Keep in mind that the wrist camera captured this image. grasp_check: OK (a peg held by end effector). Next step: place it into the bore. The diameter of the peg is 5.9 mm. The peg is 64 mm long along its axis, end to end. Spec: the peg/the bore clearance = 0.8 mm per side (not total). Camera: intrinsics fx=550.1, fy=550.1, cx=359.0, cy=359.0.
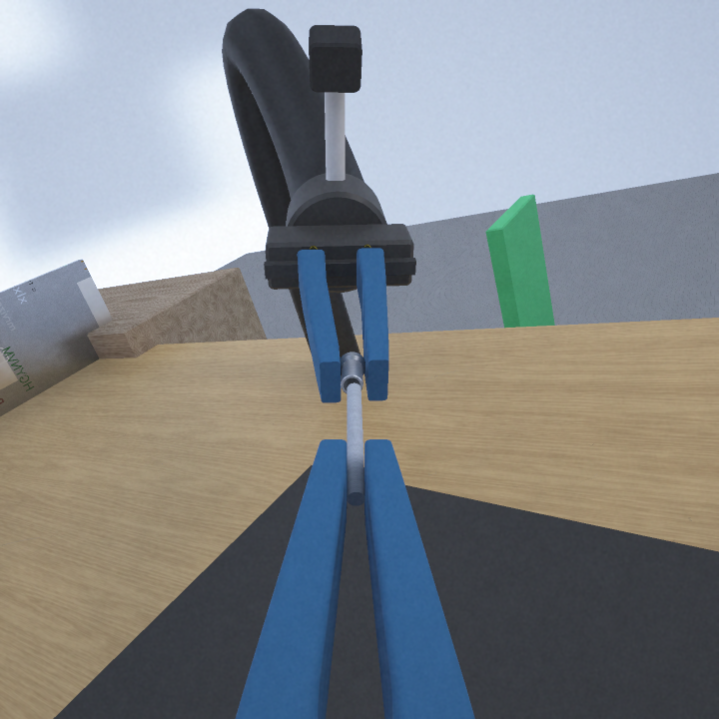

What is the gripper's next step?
Swing the peg's rear end 6 degrees closer to the camera, pivoting on its leading end. Shift the peg 0.9 mm left and 3.4 mm farther from the camera. Then slide it straight in.
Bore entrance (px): (352, 385)
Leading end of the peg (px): (354, 389)
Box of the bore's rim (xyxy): [343, 377, 360, 393]
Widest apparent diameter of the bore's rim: 17 px
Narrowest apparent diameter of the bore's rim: 15 px
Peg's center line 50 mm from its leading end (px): (355, 469)
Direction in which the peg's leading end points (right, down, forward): [-0.02, -0.50, 0.87]
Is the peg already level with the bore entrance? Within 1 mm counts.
No
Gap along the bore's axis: 10.4 mm
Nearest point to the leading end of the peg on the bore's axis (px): (351, 396)
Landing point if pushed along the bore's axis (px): (354, 378)
